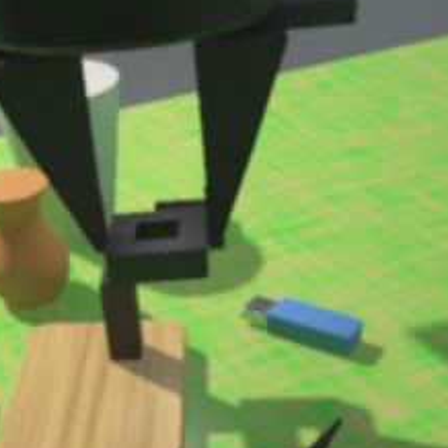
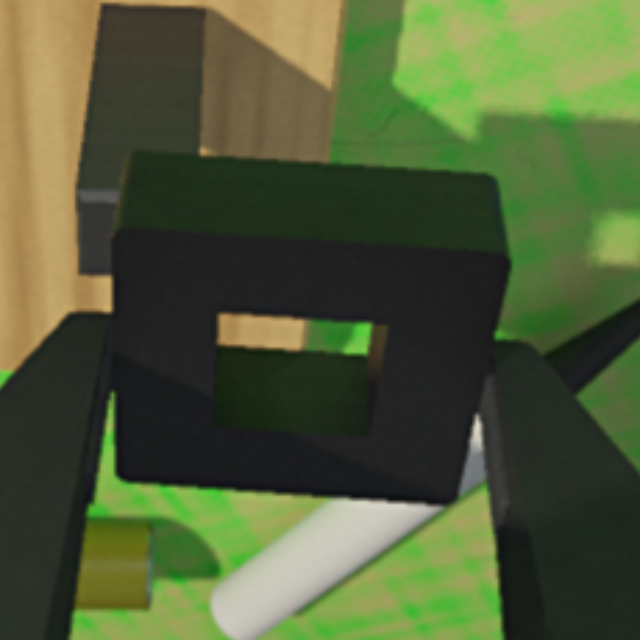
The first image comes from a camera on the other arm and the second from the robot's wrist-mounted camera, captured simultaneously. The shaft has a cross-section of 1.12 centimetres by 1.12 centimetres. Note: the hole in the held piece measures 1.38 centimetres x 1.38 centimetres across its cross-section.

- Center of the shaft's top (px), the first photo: (117, 275)
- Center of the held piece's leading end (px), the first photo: (160, 259)
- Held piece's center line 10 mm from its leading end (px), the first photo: (157, 230)
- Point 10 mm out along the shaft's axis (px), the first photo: (113, 247)
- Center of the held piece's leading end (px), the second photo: (298, 295)
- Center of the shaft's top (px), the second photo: (136, 241)
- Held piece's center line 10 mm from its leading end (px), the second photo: (296, 377)
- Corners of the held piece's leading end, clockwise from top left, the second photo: (124, 147), (501, 171), (447, 423), (125, 400)
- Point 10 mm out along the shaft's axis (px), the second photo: (129, 322)
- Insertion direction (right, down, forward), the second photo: [0.03, -0.66, 0.75]
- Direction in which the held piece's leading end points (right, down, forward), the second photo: [0.07, -0.62, 0.78]
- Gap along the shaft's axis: 5.5 mm
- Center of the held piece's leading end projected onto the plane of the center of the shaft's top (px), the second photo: (296, 252)
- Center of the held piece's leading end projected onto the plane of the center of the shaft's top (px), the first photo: (162, 274)

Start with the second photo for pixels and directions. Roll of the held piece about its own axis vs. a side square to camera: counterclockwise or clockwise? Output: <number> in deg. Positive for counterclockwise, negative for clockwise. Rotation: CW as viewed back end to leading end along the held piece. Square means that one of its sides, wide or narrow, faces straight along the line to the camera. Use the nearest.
-4

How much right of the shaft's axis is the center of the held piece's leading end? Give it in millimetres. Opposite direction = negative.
14.9

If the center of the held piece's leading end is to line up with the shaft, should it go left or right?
Left

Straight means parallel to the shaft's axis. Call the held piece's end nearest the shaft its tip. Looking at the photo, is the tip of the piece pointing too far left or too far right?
It's pointing too far right.

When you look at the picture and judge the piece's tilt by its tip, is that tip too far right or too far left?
The tip is too far right.

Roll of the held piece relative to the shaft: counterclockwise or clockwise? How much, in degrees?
0°

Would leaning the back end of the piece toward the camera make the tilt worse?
Yes

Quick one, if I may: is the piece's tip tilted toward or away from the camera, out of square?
Away

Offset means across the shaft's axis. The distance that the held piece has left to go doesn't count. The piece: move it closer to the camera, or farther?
Closer

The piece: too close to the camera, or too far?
Too far

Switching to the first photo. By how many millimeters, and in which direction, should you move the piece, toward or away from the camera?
2.3 mm away from the camera

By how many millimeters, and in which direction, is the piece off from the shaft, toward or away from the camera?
2.3 mm toward the camera
